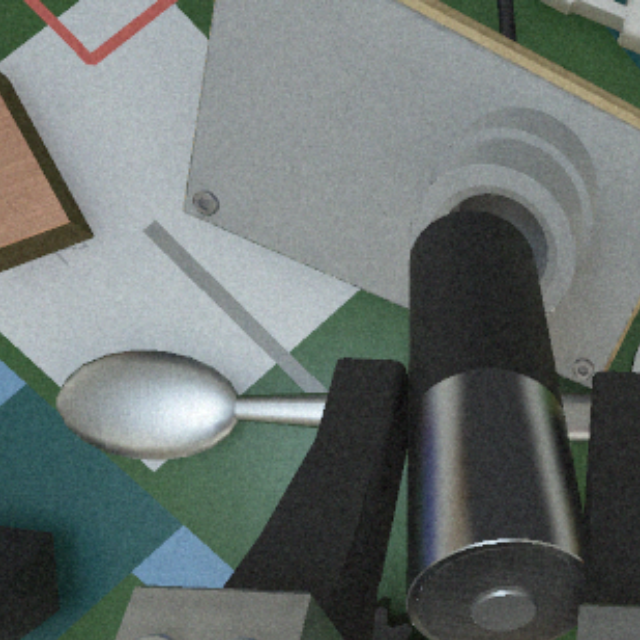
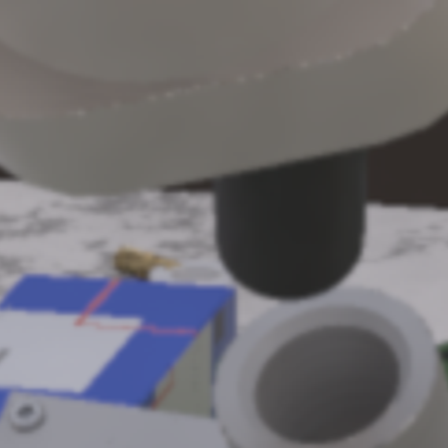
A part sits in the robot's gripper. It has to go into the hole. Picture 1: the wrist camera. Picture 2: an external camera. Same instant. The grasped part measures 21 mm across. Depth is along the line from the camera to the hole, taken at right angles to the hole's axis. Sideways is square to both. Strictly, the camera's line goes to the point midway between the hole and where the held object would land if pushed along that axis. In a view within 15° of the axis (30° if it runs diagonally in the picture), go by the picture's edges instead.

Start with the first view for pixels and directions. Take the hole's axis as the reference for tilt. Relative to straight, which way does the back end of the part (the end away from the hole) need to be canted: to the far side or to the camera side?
Camera side
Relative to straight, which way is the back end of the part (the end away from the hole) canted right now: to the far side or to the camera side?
Far side
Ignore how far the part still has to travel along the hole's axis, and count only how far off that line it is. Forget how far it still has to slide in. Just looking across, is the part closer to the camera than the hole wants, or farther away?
closer
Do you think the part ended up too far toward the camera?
Yes
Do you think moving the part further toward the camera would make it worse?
Yes
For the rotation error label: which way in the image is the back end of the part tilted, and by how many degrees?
Right, 16°
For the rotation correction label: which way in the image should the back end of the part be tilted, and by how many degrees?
Left, 16°
